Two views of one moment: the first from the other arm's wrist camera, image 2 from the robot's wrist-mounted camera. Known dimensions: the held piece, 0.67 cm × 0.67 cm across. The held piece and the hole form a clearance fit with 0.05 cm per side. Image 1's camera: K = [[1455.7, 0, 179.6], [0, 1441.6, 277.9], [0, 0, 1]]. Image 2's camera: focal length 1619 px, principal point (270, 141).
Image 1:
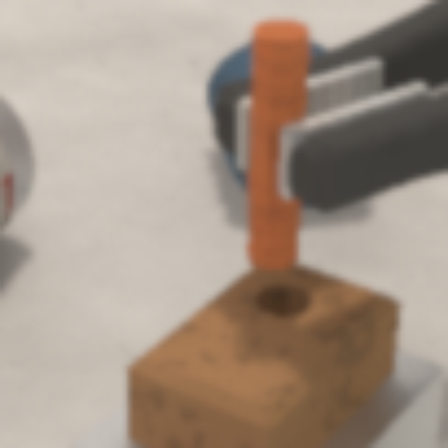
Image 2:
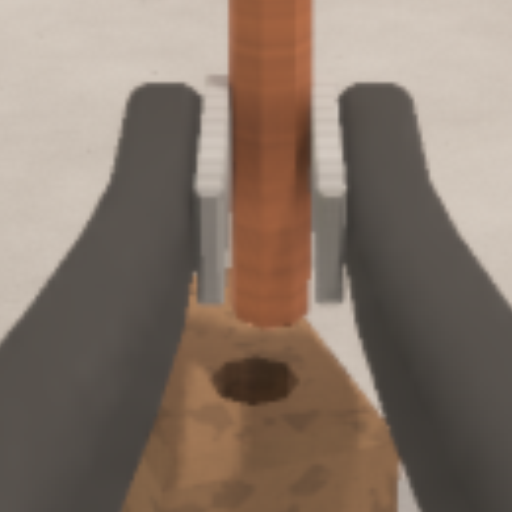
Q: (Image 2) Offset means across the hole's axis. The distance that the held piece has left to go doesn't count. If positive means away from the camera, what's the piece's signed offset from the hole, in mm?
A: +1.3 mm
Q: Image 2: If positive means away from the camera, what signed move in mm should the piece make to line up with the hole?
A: -1.3 mm
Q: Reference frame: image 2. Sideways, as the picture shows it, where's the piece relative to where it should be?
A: Too far right
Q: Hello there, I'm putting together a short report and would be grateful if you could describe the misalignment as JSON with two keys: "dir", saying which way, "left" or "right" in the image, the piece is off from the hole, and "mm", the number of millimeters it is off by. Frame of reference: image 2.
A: {"dir": "right", "mm": 1.4}
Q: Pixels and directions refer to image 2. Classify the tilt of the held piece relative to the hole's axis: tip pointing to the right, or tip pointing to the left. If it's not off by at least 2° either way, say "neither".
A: neither
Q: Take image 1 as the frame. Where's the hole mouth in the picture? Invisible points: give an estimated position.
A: (284, 300)
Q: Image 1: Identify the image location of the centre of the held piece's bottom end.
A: (272, 258)
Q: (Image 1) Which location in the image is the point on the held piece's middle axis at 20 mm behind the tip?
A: (277, 127)
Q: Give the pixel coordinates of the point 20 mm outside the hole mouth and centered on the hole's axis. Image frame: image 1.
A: (290, 174)
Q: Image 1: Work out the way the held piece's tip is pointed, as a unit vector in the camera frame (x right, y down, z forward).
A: [0.00, 0.84, 0.55]
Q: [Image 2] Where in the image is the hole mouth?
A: (254, 380)
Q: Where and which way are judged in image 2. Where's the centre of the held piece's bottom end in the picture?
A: (270, 310)
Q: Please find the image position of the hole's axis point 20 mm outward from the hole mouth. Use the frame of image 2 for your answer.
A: (253, 184)
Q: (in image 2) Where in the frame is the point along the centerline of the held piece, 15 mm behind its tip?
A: (270, 160)
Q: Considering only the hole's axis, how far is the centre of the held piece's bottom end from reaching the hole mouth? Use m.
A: 0.0066 m
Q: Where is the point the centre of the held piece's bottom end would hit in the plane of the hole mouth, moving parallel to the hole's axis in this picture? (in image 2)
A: (270, 373)
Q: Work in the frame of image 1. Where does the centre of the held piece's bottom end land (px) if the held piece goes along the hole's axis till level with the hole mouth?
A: (270, 298)
